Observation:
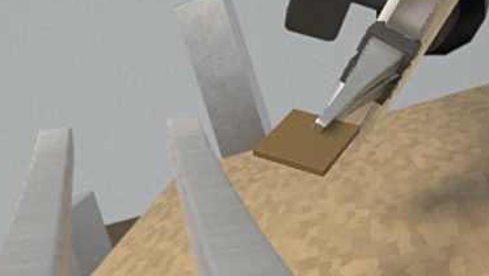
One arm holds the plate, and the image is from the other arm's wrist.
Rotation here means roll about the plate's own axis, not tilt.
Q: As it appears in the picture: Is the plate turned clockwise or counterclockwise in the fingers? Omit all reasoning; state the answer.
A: counterclockwise
